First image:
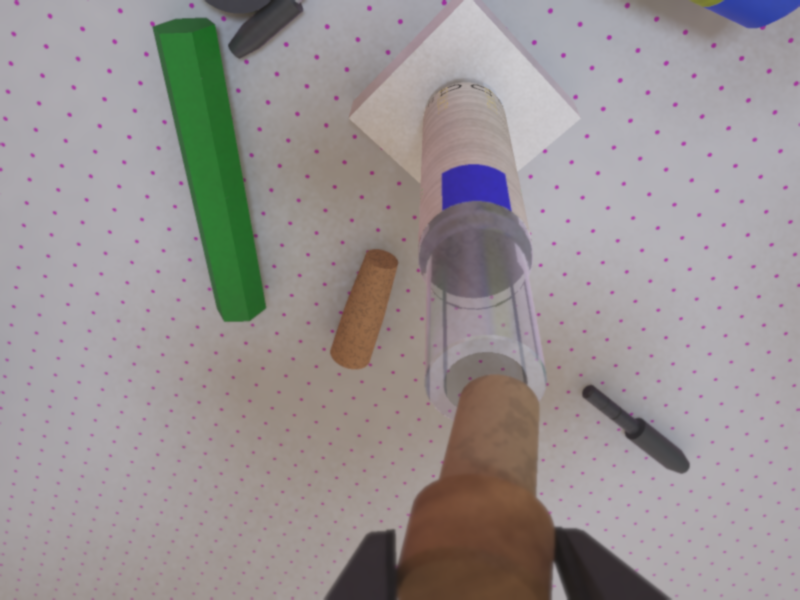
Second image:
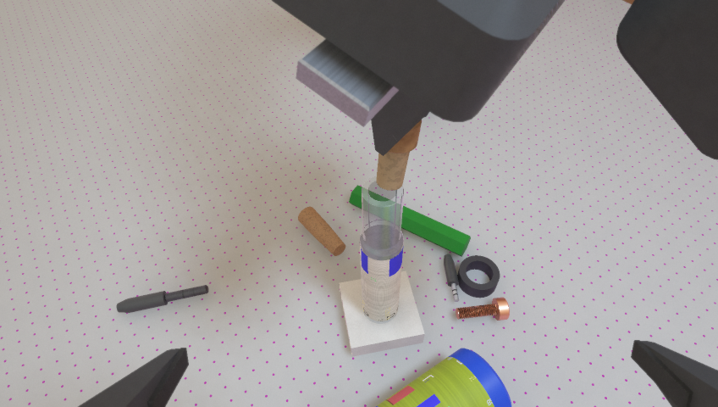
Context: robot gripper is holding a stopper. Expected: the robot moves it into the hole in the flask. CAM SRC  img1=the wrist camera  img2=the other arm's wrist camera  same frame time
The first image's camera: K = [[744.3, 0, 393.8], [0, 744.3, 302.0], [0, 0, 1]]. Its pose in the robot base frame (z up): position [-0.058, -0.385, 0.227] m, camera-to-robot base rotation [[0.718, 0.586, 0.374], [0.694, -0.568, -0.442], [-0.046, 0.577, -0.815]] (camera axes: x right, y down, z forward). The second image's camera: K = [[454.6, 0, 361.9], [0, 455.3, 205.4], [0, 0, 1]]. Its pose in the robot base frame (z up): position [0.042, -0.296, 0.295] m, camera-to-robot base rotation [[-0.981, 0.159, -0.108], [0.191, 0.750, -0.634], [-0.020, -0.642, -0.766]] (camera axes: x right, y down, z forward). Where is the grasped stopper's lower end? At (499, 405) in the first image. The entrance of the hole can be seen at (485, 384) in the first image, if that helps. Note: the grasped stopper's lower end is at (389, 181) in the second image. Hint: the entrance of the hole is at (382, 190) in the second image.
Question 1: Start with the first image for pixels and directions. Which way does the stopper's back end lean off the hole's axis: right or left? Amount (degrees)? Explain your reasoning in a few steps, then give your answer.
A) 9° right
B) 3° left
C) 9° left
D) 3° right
Tip at (499, 405)
30 mm back along its center line: (474, 572)
If it were straight, that would be at (516, 577)
The difference has a component of 41.1 px left
At about 8.35 px/mm, that's 41.1 / 8.35 = 4.9 mm
Its back end leans asin(4.9 / 30) = 9° that way, so its tip points right
Answer: C
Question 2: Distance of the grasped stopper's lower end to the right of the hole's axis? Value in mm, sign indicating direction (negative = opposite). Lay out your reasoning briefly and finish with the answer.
Tip at (499, 405), hole at (485, 384)
Gap along the axis ≈ 9.7 mm
Pushed straight in, it lands at (495, 364)
Its miss has a component of 11.3 px right
Scale that way ≈ 6.09 px/mm
Offset = 11.3 / 6.09 = 1.9 mm
Answer: 1.9
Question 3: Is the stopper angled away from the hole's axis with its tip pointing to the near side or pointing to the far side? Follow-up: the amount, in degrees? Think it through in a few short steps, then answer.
If it were straight, the stopper would be seen about 43° from end-on
It's seen about 42° from end-on
Its back end leans 43 - 42 = 1° to the near side, so its tip points to the far side
Answer: far side, 1°
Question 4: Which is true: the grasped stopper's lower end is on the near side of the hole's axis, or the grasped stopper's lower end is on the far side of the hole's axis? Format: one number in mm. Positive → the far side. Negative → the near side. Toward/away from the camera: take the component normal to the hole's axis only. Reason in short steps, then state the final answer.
The first image: tip at (499, 405), hole at (485, 384)
The second image: tip at (389, 181), hole at (382, 190)
Let g be the gap along the axis, d the offset away from the first image's camera, and s the offset to the right in the first image
s ≈ 1.9 mm
In the first image it looks 3.3 mm out along the axis: 0.66 g + 0.75 d - 0.01 s = 3.3
In the second image it looks 3.0 mm across the axis (right is positive): -0.91 d - 0.41 s = 3.0
Solving: g = 9.7 mm, d = -4.2 mm
Answer: -4.2
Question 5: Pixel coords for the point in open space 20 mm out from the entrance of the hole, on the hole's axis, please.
(492, 476)
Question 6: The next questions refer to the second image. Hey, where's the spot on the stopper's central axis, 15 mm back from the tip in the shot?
(393, 155)
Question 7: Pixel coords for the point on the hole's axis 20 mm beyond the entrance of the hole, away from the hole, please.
(383, 160)
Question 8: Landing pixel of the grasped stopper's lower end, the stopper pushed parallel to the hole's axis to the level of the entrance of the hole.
(388, 195)
